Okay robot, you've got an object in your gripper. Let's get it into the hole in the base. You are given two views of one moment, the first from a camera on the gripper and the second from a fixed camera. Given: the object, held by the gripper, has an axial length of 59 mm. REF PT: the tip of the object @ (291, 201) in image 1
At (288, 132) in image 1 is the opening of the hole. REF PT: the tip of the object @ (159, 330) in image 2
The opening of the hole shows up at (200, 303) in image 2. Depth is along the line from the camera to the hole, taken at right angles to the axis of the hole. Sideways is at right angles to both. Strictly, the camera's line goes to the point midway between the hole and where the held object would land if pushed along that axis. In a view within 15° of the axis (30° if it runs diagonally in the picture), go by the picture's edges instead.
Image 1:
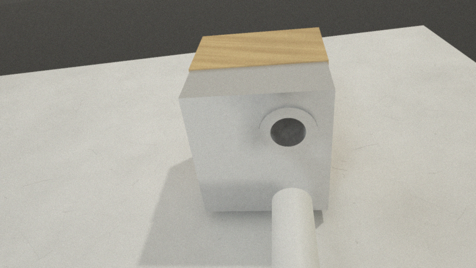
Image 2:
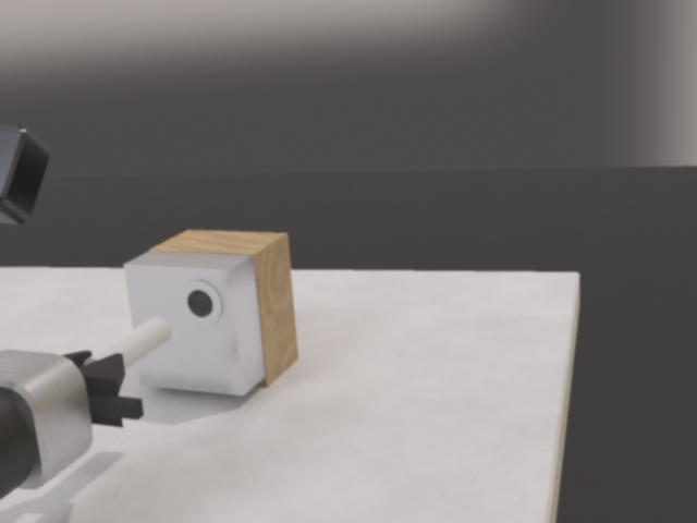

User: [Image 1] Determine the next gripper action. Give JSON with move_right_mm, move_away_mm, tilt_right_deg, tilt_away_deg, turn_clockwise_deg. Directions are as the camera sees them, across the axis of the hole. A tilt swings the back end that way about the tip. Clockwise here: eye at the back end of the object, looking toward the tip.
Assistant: {"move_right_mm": 0.1, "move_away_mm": 0.0, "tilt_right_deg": 0, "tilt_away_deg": 0, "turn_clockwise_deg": 0}
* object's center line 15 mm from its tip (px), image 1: (293, 234)
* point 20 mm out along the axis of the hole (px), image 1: (289, 159)
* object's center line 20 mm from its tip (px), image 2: (138, 343)
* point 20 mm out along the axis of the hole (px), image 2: (182, 315)
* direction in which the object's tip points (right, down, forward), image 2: [0.36, -0.29, 0.89]
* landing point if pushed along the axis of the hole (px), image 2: (199, 303)
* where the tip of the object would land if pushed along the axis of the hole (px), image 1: (287, 132)
